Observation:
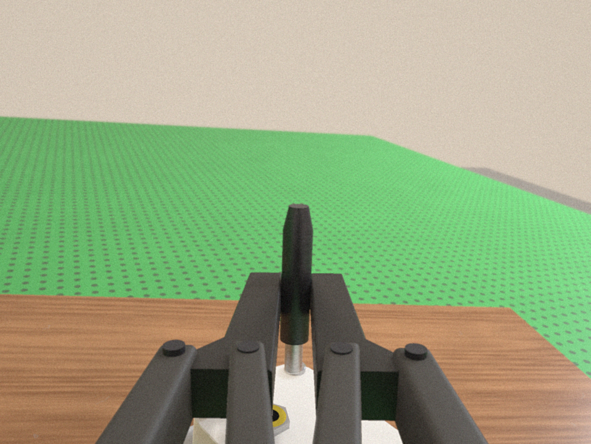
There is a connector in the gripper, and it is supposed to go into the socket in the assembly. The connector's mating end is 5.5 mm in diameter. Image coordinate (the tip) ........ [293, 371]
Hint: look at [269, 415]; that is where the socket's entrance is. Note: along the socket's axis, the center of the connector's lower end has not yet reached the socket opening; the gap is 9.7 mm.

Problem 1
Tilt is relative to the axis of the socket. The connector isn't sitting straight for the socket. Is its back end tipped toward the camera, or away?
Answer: Away

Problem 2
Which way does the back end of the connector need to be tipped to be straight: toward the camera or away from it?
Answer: The back end needs to be tipped toward the camera.
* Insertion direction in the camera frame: [-0.11, 0.95, 0.31]

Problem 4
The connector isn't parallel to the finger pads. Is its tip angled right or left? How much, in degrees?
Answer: 1° left
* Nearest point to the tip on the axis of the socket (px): [272, 387]
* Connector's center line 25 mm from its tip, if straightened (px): [302, 297]
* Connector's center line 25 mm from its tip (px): [295, 295]

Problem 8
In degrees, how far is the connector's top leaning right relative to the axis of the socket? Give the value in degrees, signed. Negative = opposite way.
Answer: -5

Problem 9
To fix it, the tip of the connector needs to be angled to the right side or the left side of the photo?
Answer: It needs to be angled to the left side.

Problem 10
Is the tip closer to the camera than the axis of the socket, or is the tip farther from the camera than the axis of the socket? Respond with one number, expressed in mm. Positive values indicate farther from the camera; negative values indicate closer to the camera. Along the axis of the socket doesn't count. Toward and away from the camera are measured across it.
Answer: 9.3
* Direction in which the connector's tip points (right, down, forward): [-0.03, 0.97, 0.24]
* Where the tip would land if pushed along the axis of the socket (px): [289, 397]
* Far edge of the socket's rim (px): [270, 408]
